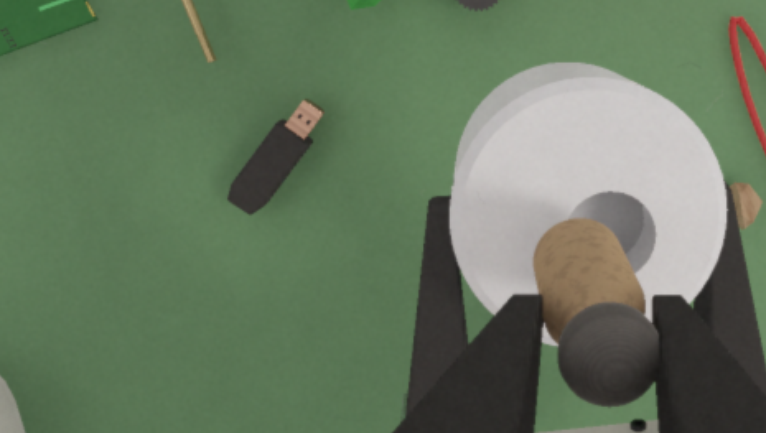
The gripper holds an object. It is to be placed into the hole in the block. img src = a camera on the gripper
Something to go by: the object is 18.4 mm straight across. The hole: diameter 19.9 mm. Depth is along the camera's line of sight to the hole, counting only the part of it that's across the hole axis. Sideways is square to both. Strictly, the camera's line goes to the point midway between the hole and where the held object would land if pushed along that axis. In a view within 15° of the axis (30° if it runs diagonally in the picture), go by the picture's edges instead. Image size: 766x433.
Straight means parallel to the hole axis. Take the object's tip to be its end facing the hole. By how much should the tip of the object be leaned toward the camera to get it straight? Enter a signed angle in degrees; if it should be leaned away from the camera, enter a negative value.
-3°
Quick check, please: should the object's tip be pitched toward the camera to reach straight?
No
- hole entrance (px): (610, 237)
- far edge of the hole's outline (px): (629, 276)
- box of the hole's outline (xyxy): [563, 191, 655, 281]
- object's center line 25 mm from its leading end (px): (593, 306)
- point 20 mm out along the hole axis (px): (625, 263)
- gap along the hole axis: 0.0075 m
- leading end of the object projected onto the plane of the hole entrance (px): (574, 250)
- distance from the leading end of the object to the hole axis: 0.0082 m
